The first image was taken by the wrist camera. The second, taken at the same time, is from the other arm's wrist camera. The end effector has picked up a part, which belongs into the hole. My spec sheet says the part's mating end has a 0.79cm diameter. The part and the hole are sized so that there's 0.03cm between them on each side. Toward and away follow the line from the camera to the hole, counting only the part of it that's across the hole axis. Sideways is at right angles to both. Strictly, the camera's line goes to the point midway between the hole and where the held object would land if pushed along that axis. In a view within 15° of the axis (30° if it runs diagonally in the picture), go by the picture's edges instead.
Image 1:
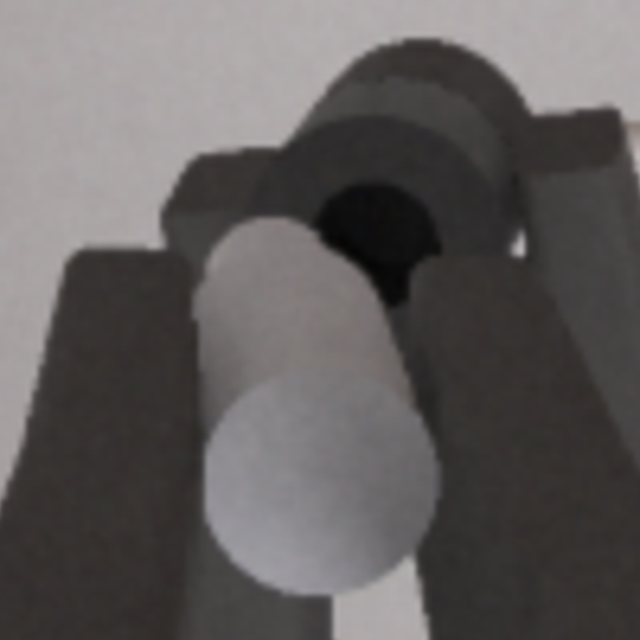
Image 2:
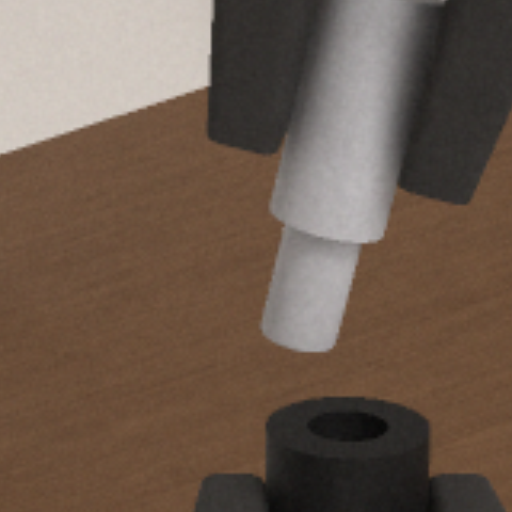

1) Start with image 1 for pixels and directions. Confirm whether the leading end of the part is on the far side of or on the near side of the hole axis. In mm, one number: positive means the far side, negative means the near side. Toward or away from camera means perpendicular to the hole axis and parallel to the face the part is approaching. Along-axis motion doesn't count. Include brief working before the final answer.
Image 1: tip at (269, 277), hole at (375, 245)
Image 2: tip at (297, 336), hole at (347, 425)
Let g be the gap along the axis, d the offset away from image 1's camera, and s the offset to the right in image 1
s ≈ -4.7 mm
In image 1 it looks 4.8 mm out along the axis: 0.26 g + 0.96 d + 0.05 s = 4.8
In image 2 it looks 8.9 mm out along the axis: 0.93 g - 0.32 d - 0.2 s = 8.9
Solving: g = 9.5 mm, d = 2.7 mm
=> 2.7
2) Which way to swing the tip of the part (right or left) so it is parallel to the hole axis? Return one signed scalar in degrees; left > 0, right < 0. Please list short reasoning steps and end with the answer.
Tip at (269, 277)
30 mm back along its center line: (310, 442)
If it were straight, that would be at (178, 420)
The difference has a component of 125.0 px right
At about 19.8 px/mm, that's 125.0 / 19.8 = 6.3 mm
Its rear end leans asin(6.3 / 30) = 12° that way, so its tip points left
=> -12
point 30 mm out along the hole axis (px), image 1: (308, 374)
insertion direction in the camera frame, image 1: [0.23, -0.10, 0.97]
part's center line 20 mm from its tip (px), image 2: (344, 150)
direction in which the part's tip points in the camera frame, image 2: [-0.21, 0.91, 0.36]
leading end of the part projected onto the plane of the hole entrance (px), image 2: (296, 423)
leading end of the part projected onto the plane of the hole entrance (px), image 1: (292, 242)
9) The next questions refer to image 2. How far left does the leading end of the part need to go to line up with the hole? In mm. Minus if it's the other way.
-5.3
